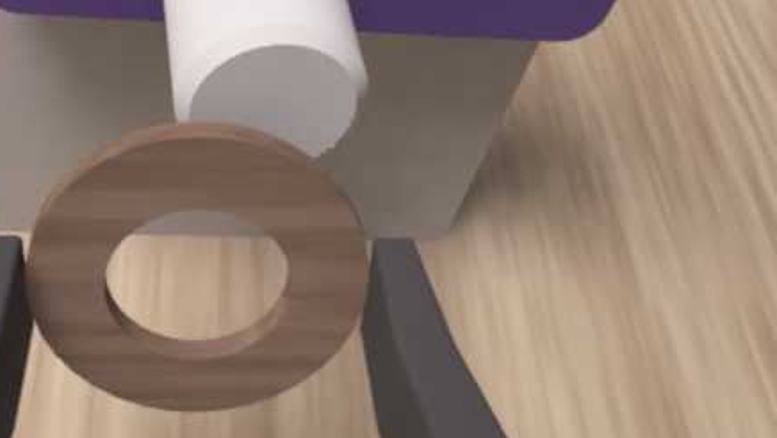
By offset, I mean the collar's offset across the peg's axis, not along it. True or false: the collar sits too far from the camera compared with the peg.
True

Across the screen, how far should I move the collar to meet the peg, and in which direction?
13.3 mm to the right

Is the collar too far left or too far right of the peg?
left

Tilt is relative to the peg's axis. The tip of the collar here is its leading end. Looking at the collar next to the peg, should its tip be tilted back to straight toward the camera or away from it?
Its tip should be tilted back toward the camera.

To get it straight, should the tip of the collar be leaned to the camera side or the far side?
Lean it 16° to the camera side.
